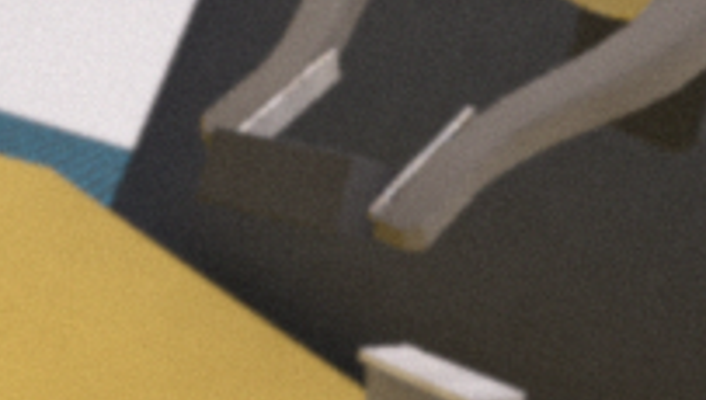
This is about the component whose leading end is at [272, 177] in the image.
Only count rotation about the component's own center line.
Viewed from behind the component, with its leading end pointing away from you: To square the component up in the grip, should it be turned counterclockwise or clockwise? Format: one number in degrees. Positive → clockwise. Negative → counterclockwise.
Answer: -12
